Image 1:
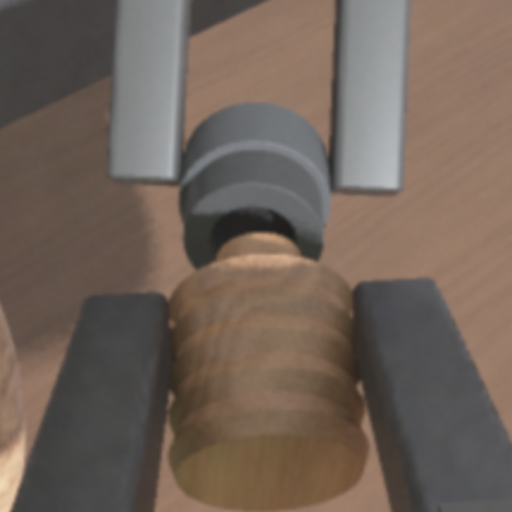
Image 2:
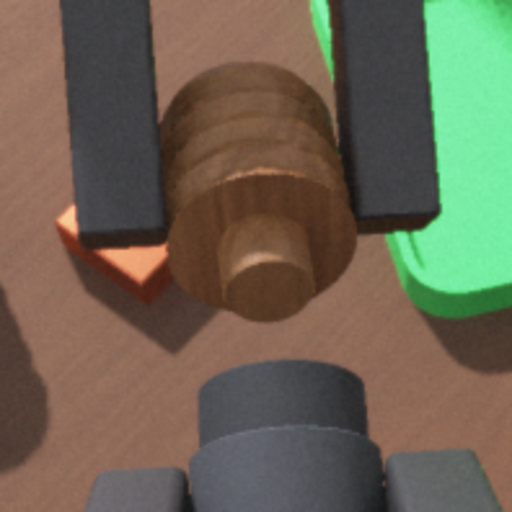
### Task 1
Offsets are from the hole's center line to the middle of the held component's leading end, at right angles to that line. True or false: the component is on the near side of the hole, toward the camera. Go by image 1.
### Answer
True

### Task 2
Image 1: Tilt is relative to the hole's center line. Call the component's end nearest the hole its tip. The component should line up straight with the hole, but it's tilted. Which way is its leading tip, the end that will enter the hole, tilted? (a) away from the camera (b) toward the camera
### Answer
b

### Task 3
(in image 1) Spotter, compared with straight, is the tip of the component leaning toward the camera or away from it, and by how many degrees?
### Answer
Toward the camera, 17.0°

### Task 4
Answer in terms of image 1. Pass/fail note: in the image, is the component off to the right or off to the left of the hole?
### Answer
Off to the right

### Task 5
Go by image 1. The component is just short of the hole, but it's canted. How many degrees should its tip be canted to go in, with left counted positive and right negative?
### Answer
-3.6°
